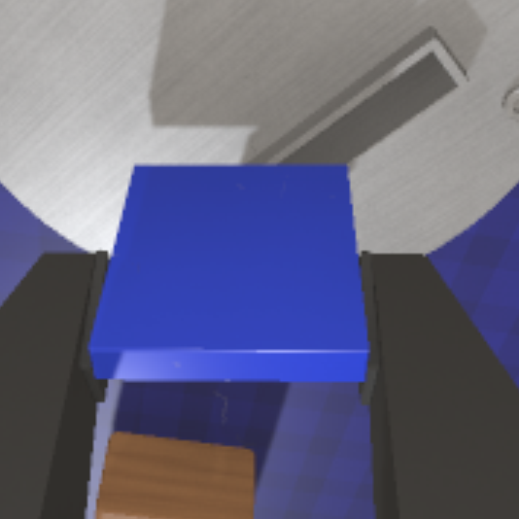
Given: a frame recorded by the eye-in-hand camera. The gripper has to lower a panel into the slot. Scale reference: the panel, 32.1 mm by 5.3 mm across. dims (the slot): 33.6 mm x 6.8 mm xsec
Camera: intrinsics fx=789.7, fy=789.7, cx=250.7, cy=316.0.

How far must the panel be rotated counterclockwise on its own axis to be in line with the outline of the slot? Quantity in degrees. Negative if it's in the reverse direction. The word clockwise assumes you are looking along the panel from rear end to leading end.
41
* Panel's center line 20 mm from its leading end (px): [235, 261]
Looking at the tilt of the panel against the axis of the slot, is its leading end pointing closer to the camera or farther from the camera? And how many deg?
0°
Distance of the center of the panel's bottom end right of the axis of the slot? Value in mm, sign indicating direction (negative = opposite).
-16.2
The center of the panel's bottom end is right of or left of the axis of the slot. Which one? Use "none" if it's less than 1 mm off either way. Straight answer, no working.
Left
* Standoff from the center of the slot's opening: 1.4 mm
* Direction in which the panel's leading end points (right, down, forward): [0.03, -0.68, 0.73]
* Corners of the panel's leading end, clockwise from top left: [134, 164], [347, 164], [345, 194], [138, 193]
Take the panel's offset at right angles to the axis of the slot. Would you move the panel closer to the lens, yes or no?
Yes
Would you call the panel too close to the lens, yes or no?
No
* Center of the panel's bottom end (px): [240, 179]
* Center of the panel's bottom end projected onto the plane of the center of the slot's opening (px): [241, 174]
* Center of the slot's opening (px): [347, 139]
